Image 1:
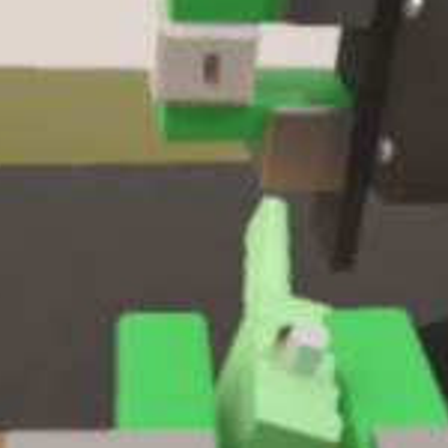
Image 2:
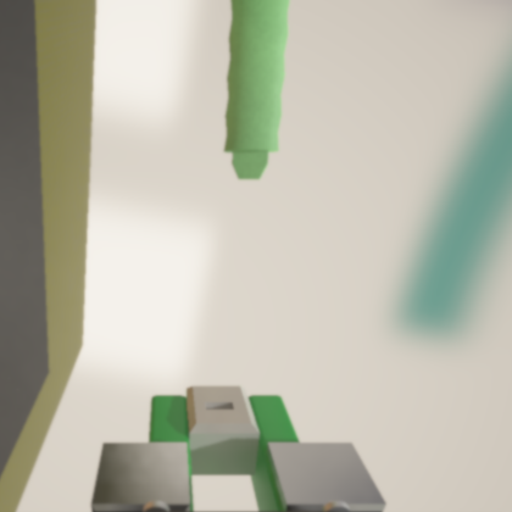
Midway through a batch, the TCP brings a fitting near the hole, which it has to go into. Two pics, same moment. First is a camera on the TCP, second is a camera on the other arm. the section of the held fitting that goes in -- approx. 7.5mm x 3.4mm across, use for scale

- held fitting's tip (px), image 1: (266, 210)
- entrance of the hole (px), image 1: (211, 70)
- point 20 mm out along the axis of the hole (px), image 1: (221, 112)
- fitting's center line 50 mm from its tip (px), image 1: (267, 432)
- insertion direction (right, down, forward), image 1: [0.00, -0.48, 0.87]
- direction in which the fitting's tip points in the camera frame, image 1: [0.13, -0.47, 0.87]
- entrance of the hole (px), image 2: (219, 405)
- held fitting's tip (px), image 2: (249, 179)
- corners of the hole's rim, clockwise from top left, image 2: (204, 402), (232, 402), (234, 409), (205, 409)
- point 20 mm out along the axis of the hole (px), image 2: (223, 341)
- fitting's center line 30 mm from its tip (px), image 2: (259, 15)
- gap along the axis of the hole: 60.1 mm
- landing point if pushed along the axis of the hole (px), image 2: (231, 412)
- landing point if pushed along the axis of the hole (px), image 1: (227, 58)
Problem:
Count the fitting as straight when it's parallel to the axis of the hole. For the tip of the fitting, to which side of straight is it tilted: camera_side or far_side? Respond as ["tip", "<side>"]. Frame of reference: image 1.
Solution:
["tip", "far_side"]
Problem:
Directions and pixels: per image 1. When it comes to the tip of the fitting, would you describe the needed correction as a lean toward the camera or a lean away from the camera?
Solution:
Toward
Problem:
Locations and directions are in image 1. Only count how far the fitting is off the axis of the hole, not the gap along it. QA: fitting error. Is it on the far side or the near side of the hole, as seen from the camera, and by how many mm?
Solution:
Near side, 1.9 mm
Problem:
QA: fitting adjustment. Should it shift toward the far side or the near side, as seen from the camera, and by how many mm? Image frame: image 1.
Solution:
Far side, 1.9 mm
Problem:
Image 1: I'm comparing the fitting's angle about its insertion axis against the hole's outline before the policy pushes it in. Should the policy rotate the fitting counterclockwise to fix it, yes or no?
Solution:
Yes.
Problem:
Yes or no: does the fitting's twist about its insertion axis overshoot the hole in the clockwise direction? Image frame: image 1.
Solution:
Yes
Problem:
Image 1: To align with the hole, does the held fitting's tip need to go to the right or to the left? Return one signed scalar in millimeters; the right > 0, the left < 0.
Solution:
-3.9
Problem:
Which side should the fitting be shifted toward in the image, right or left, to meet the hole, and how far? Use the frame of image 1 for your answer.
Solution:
Left, 3.9 mm
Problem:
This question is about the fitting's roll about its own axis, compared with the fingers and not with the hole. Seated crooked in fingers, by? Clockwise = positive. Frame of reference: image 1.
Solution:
+16°
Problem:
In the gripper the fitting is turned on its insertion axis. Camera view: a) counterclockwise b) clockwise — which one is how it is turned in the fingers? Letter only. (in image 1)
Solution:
b
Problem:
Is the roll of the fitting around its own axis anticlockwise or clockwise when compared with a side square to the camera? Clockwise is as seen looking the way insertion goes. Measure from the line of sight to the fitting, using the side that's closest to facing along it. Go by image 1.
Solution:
clockwise
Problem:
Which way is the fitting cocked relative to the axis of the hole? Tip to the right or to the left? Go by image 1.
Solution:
right
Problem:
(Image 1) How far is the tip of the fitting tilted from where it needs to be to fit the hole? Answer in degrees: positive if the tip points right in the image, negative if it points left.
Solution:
+7°
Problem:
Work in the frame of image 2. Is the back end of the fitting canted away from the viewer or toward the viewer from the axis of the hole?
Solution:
away
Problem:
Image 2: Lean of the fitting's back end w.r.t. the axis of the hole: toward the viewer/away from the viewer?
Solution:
away
